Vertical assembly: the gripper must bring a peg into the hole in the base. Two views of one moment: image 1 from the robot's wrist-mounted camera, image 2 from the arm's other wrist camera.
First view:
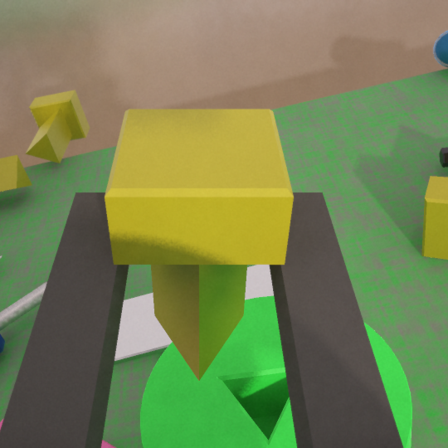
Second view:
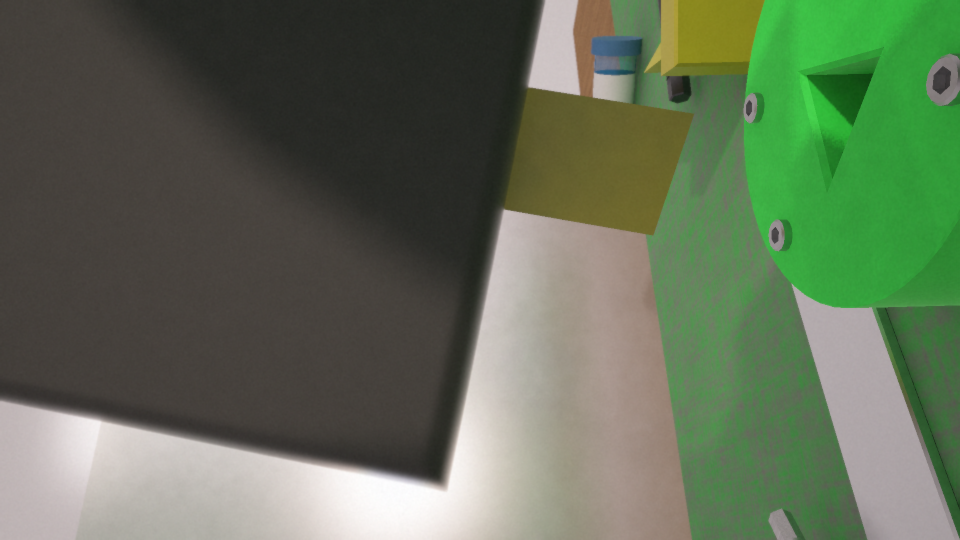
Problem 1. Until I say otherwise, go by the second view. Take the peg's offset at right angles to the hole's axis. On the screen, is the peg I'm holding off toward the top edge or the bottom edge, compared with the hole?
bottom
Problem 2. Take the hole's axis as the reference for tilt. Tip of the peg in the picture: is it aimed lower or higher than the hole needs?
lower
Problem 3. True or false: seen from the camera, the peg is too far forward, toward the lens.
True
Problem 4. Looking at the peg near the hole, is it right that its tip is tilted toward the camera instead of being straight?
Yes
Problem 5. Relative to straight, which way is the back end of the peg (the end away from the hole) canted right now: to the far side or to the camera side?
Far side
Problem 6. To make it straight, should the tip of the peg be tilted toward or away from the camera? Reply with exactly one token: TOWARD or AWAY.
AWAY
